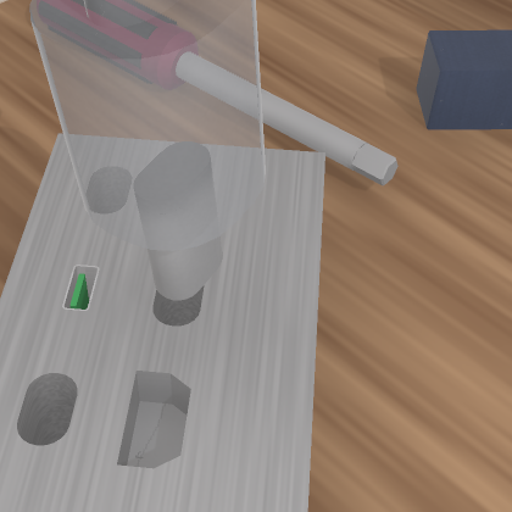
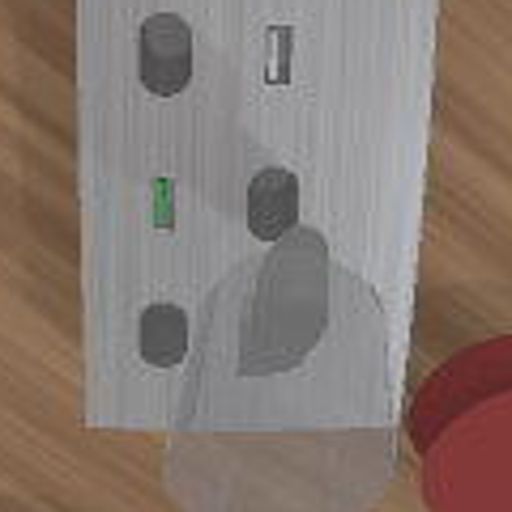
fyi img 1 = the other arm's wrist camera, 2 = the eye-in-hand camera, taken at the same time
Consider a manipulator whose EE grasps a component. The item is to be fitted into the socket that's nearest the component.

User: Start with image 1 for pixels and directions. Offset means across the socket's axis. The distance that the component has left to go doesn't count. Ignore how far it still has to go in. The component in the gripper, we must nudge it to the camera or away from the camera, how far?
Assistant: Away from the camera, 5.5 mm.

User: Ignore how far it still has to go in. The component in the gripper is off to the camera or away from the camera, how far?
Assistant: To the camera, 5.5 mm.

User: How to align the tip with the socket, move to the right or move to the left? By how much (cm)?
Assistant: 0.24 cm left

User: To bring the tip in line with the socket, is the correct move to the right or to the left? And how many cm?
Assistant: 0.24 cm left

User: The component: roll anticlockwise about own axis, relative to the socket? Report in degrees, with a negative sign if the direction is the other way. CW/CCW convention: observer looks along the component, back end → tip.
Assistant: -29

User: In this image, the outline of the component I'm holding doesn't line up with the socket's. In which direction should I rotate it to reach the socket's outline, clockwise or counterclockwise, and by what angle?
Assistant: Counterclockwise, 29°.

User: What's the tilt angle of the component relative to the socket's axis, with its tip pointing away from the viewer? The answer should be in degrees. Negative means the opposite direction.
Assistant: 1

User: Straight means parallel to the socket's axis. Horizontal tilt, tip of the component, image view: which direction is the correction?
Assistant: Left
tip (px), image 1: (189, 272)
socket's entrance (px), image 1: (178, 295)
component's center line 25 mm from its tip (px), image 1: (173, 178)
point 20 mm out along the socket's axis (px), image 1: (176, 228)
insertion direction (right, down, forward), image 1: [0.00, 0.62, 0.78]
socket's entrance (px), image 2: (273, 205)
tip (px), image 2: (292, 257)
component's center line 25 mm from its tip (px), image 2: (288, 331)
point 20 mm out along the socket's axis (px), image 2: (278, 252)
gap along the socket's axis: 1.30 cm
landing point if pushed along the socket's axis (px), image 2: (288, 226)
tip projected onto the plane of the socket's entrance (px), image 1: (190, 314)
